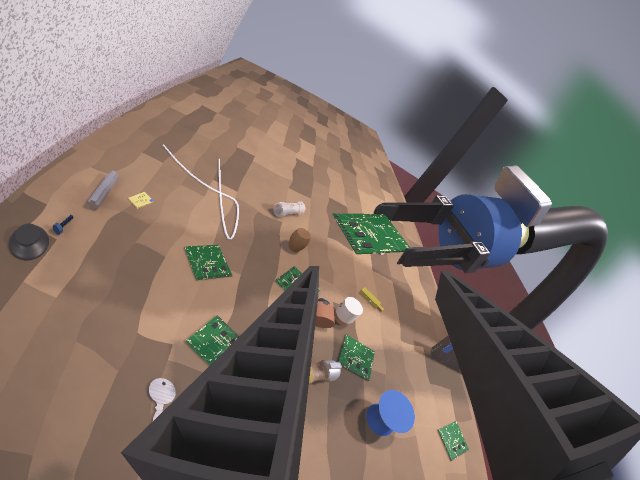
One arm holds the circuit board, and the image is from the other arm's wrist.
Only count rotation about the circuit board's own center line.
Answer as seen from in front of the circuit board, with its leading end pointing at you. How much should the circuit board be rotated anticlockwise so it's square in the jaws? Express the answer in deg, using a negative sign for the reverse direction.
-7
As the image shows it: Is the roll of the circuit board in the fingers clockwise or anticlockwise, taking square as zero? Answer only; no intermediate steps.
Anticlockwise
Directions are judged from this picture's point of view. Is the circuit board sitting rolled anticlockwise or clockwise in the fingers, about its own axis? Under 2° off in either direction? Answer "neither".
Anticlockwise
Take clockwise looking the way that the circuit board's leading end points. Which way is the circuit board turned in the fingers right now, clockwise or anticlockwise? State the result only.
Clockwise
